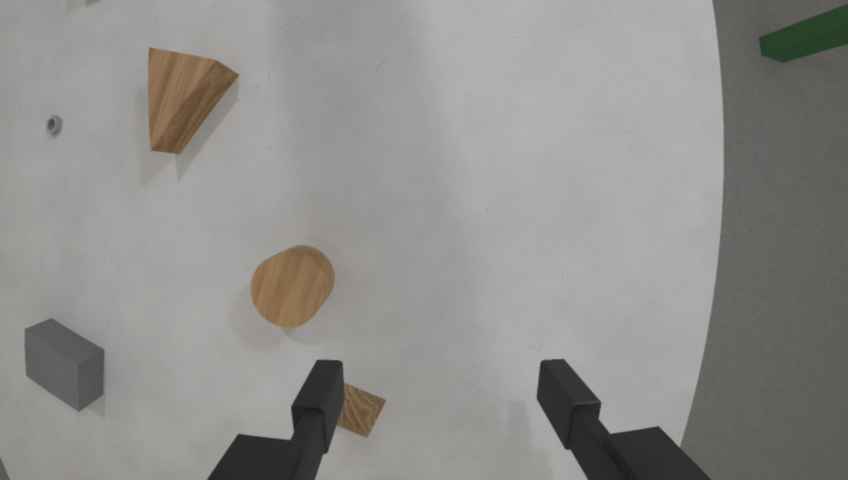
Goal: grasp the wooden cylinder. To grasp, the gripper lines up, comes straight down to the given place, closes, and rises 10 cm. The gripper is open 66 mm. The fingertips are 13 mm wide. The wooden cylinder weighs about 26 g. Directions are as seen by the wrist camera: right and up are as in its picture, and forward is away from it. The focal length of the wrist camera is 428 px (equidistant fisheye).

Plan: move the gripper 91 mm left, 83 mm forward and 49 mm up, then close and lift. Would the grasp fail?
Yes
